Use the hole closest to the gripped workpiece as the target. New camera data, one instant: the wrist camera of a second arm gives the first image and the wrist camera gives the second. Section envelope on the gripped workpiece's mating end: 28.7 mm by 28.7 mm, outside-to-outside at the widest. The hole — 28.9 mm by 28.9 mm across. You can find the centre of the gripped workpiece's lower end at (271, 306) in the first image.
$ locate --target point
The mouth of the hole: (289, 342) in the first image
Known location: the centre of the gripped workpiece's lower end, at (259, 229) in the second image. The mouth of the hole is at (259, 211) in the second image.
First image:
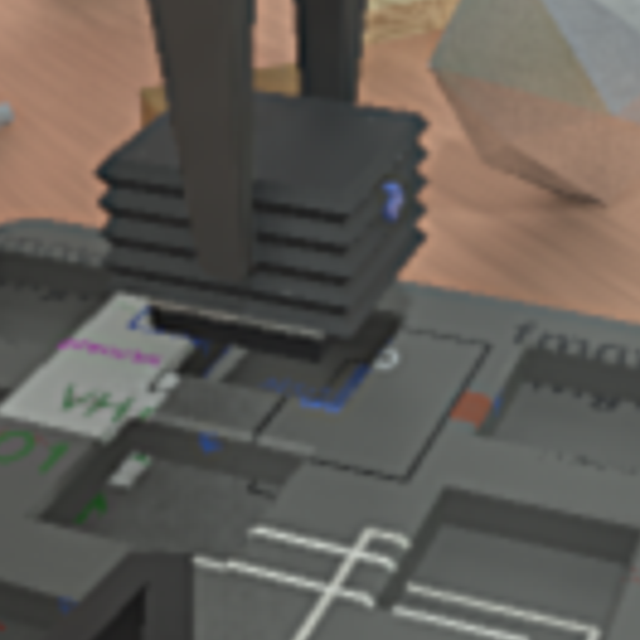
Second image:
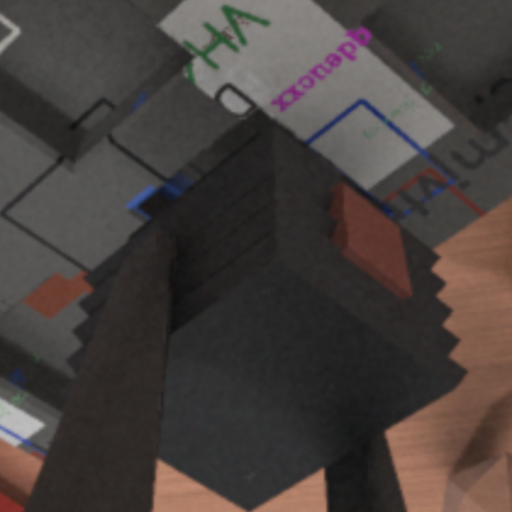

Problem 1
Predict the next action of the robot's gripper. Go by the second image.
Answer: Move the gripped workpiece 0.003 m away from the camera. Then guide it straight in.
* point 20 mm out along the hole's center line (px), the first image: (286, 230)
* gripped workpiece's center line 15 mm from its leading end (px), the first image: (268, 221)
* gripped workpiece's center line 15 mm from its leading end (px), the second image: (260, 305)
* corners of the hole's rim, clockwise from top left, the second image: (135, 211), (259, 110), (384, 210), (260, 299)
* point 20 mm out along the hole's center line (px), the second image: (260, 308)
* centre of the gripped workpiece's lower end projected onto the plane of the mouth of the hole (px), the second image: (259, 197)
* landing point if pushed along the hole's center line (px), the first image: (272, 345)

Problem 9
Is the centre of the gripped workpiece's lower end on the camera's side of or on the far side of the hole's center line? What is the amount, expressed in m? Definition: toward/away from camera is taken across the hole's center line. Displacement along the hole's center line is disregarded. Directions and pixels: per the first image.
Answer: 0.001 m to the camera's side

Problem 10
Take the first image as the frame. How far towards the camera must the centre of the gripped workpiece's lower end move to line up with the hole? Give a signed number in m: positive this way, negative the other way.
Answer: -0.001
